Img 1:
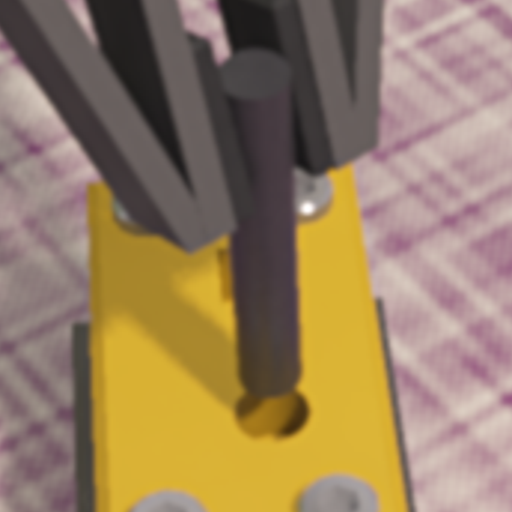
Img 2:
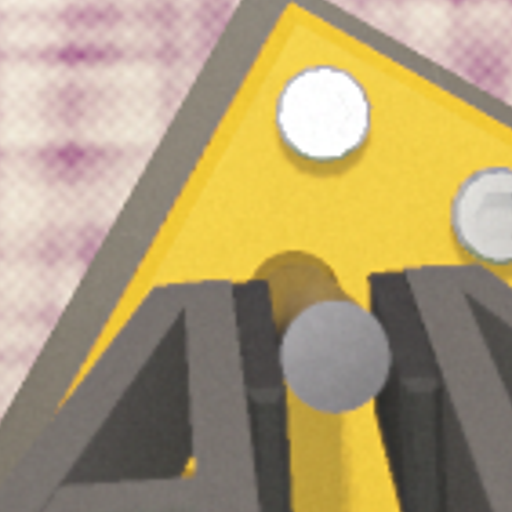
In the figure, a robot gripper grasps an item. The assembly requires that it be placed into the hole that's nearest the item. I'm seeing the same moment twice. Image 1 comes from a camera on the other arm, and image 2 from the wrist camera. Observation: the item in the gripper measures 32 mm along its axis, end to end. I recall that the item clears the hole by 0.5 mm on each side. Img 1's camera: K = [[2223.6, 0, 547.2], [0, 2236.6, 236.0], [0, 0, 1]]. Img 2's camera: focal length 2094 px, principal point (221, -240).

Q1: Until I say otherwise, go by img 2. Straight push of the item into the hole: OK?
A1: Yes. It's lined up and straight, so push it straight in.
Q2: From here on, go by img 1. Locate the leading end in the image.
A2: (270, 373)
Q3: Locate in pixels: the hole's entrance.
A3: (272, 412)
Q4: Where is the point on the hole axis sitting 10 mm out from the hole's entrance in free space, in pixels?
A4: (268, 329)
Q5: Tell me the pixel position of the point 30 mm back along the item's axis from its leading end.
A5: (254, 93)
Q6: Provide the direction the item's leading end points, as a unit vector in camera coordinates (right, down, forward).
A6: [-0.05, 0.70, 0.71]
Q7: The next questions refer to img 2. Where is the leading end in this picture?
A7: (297, 305)
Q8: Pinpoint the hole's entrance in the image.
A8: (294, 299)
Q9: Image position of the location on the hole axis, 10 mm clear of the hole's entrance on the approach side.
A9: (302, 312)
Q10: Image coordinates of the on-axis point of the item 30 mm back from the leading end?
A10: (332, 352)
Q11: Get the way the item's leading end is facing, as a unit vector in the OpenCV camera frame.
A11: [-0.02, 0.18, 0.98]
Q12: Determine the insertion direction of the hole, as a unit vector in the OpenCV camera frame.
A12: [-0.01, 0.18, 0.98]
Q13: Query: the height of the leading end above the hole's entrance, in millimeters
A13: 4.8 mm
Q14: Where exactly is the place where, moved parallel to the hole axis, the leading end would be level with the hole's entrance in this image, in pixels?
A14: (294, 299)
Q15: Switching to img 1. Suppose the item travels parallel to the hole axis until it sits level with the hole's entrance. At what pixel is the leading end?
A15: (272, 412)
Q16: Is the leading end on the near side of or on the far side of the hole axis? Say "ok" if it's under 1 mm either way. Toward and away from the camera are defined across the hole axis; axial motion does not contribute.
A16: ok
